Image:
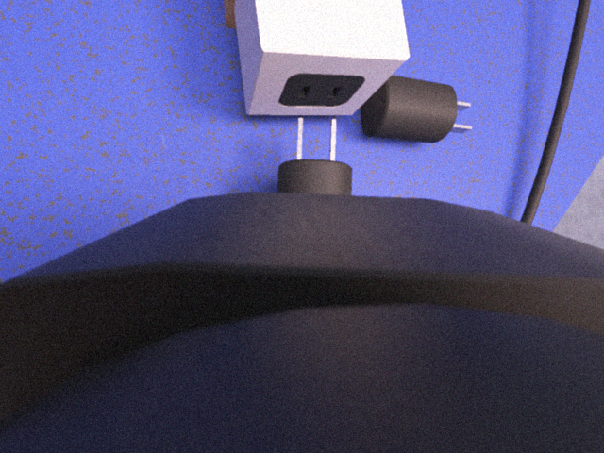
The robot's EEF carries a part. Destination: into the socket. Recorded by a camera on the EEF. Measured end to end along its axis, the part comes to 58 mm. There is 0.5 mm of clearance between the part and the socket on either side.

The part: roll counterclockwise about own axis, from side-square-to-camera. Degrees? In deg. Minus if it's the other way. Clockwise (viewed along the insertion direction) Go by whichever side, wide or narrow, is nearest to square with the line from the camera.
-2

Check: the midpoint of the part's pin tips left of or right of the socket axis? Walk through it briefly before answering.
Leading end at (317, 121), socket at (320, 92)
Gap along the axis ≈ 11.9 mm
Pushed straight in, it lands at (313, 91)
Its miss has a component of 6.7 px left
Scale that way ≈ 2.55 px/mm
Offset = 6.7 / 2.55 = 2.6 mm
Answer: Left

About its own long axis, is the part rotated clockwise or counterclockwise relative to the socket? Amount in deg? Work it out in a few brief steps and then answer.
Across its leading end, its midline runs from (298, 120) to (335, 121)
Matched to the socket, that would run from (299, 118) to (333, 123)
So it's rolled about 16° counterclockwise
Answer: Counterclockwise, 16°

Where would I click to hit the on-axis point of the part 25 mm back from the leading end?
(314, 184)

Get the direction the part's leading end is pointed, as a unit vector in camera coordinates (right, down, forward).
[0.04, -1.00, 0.02]
